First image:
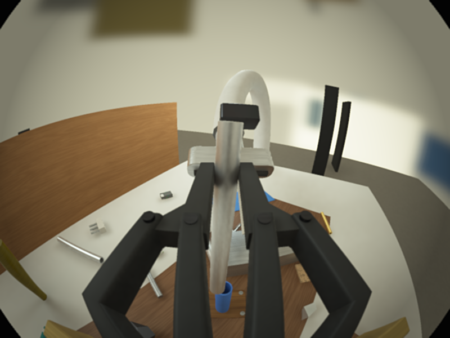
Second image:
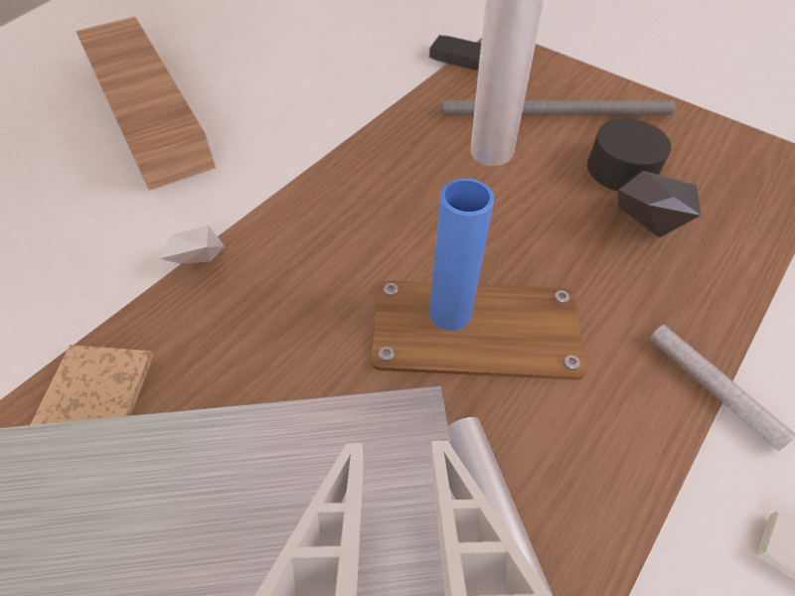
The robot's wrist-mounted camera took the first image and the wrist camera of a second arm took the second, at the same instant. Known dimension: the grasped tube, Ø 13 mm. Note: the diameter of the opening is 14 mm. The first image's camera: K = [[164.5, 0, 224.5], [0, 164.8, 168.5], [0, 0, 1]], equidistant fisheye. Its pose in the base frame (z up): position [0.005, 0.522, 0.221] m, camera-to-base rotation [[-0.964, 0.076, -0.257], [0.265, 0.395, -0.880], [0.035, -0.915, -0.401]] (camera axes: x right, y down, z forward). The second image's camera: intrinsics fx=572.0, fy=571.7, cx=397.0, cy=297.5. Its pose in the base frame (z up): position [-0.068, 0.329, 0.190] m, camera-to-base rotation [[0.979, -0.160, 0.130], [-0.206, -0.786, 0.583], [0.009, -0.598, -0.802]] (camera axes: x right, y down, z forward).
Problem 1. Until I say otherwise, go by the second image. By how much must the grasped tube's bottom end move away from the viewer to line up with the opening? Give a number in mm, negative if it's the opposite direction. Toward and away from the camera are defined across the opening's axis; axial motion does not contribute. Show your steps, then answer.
The second image: tip at [492, 149], opening at [467, 195]
The first image: tip at [217, 288], opening at [223, 287]
Let g be the gap along the axis, d the offset away from the second image's camera, and s the offset to the right in the second image
s ≈ 5.3 mm
In the second image it looks 14.4 mm out along the axis: 0.74 g + 0.68 d - 0.01 s = 14.4
In the first image it looks -1.0 mm out along the axis: 0.42 g - 0.9 d + 0.06 s = -1.0
Solving: g = 12.7 mm, d = 7.4 mm
Final answer: -7.4
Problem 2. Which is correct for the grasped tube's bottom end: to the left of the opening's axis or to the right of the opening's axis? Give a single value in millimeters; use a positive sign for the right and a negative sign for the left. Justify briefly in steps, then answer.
Tip at [492, 149], opening at [467, 195]
Gap along the axis ≈ 12.8 mm
Pushed straight in, it lands at [486, 182]
Its miss has a component of 16.8 px to the right
Scale that way ≈ 3.2 px/mm
Offset = 16.8 / 3.2 = 5.2 mm
Final answer: 5.2
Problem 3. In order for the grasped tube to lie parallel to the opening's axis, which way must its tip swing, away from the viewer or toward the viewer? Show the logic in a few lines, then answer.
Tip at [492, 149]
30 mm back along its center line: [504, 65]
If it were straight, that would be at [508, 56]
The difference has a component of 8.9 px toward the viewer
At about 2.14 px/mm, that's 8.9 / 2.14 = 4.2 mm
Its top leans asin(4.2 / 30) = 8° that way, so its tip points away from the viewer
Final answer: Toward
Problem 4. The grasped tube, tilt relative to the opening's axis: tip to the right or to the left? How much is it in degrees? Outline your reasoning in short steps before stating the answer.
Tip at [492, 149]
30 mm back along its center line: [504, 65]
If it were straight, that would be at [508, 56]
The difference has a component of 2.5 px to the left
At about 3.93 px/mm, that's 2.5 / 3.93 = 0.6 mm
Its top leans asin(0.6 / 30) = 1° that way, so its tip points to the right
Final answer: 1° right
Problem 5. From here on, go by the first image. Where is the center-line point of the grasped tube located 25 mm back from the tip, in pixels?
[218, 272]
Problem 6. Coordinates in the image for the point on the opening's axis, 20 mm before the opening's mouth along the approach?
[224, 278]
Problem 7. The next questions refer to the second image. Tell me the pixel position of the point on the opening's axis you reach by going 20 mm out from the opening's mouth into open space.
[474, 143]
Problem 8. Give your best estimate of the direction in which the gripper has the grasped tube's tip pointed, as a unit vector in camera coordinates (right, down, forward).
[0.04, 0.49, 0.87]
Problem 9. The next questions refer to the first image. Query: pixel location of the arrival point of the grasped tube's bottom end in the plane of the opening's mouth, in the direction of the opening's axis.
[217, 293]
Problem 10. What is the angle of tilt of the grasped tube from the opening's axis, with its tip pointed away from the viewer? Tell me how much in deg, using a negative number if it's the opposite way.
-8
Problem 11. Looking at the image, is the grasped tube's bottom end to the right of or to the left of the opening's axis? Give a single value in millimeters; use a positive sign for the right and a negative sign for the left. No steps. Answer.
-6.1
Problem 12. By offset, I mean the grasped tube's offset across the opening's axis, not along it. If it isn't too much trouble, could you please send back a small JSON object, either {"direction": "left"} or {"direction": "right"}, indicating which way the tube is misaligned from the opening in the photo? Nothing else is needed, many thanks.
{"direction": "left"}
